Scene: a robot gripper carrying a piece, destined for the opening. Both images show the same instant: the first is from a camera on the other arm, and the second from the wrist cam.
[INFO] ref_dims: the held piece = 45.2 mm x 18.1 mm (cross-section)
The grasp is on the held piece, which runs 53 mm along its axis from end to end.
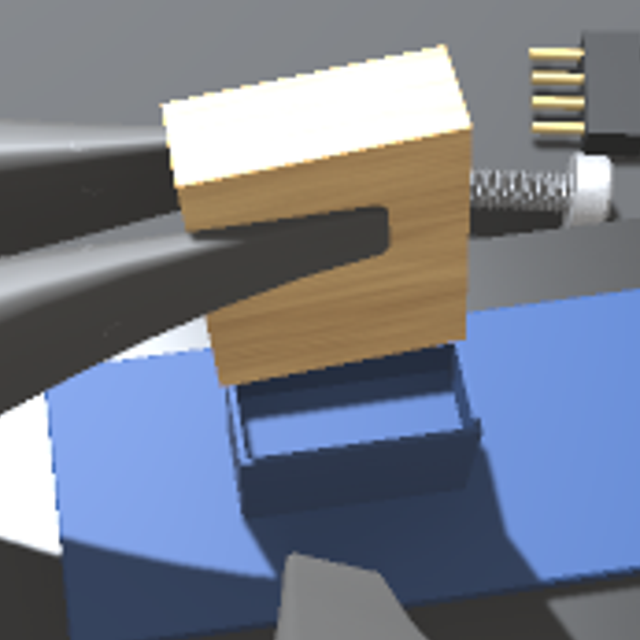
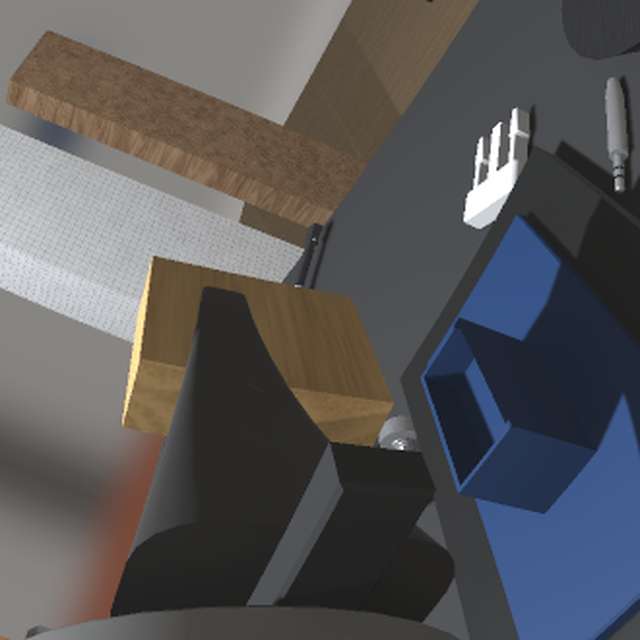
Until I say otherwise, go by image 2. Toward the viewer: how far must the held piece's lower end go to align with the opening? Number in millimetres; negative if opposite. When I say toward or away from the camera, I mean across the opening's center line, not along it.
-5.1
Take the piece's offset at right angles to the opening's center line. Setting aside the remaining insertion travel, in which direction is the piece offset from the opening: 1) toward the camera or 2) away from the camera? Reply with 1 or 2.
1
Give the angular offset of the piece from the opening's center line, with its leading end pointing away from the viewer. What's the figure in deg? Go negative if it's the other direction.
0
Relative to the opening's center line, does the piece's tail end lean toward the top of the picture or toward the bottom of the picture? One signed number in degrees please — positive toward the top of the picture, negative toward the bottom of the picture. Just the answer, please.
-9
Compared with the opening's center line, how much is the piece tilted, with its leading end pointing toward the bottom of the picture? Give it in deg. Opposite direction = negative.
-9
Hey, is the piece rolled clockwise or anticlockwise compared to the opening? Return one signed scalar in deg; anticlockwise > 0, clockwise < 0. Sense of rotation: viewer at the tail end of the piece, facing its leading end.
1
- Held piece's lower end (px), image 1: (333, 325)
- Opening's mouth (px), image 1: (352, 399)
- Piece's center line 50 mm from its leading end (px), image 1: (314, 129)
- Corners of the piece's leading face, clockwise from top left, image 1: (206, 311), (442, 264), (465, 340), (220, 388)
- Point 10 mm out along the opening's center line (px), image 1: (355, 376)
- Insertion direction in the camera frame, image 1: [0.04, 0.40, 0.91]
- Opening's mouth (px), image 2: (460, 398)
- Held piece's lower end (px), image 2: (357, 374)
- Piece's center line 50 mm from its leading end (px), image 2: (151, 336)
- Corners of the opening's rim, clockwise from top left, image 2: (457, 323), (506, 426), (460, 486), (423, 376)
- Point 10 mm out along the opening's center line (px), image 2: (428, 388)
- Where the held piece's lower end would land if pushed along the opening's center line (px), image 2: (466, 410)
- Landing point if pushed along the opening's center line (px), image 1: (325, 405)
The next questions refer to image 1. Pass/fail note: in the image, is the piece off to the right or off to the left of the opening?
Off to the left
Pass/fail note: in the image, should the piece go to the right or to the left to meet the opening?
To the right
